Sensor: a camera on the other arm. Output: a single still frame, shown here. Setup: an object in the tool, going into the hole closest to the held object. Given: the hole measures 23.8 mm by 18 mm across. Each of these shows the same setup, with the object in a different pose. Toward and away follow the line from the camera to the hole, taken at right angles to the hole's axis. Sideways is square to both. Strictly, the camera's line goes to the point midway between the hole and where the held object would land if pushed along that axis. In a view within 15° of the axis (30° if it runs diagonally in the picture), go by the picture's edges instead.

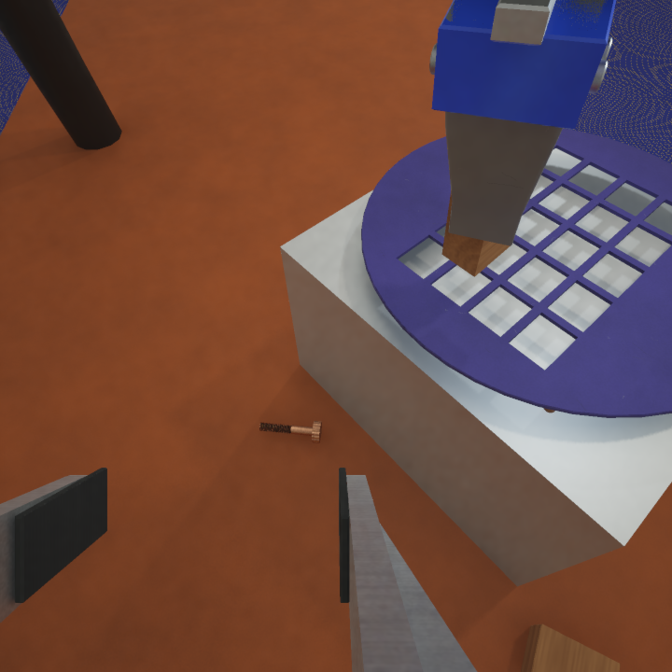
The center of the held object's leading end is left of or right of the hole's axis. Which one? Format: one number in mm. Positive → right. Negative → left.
2
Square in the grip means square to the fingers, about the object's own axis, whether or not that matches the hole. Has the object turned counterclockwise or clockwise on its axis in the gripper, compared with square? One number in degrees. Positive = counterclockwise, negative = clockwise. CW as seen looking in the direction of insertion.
-27
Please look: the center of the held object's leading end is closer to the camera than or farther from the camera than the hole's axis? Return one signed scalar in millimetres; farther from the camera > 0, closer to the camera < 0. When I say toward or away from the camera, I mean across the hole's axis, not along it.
-1
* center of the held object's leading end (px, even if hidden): [476, 250]
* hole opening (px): [461, 281]
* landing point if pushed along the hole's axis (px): [465, 283]

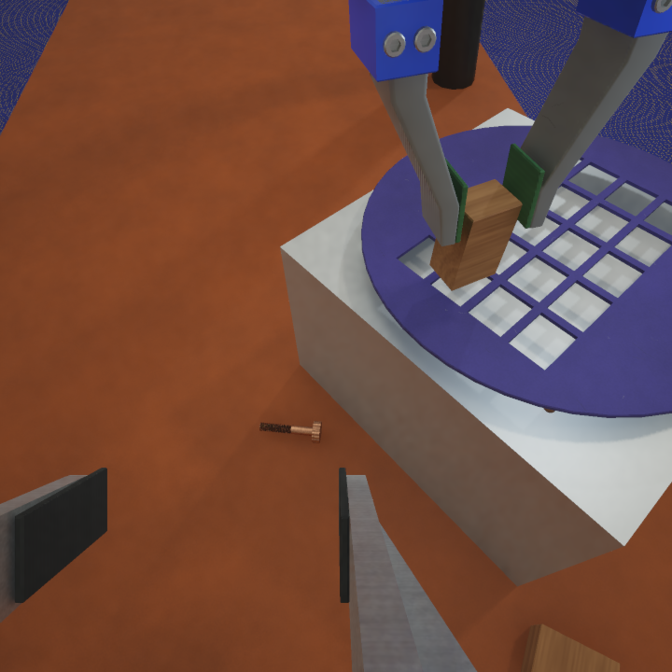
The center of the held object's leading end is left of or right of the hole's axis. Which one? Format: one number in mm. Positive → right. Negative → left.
-2
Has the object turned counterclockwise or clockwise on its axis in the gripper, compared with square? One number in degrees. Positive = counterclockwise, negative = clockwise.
13
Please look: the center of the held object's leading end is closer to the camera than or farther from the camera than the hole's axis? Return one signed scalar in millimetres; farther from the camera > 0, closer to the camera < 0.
-1
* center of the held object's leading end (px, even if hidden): [461, 270]
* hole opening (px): [461, 281]
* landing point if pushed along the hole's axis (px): [458, 282]

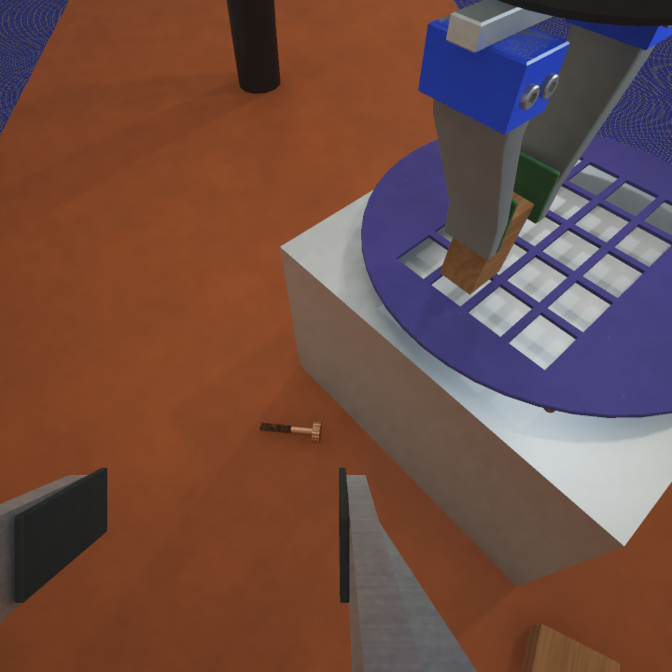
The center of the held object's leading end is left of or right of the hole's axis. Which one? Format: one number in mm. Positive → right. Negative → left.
2
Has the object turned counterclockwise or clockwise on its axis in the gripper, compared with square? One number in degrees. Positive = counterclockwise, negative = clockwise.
2
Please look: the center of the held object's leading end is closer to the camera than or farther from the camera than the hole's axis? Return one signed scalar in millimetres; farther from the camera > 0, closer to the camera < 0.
4
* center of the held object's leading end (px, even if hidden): [469, 272]
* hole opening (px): [461, 281]
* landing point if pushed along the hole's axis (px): [467, 277]
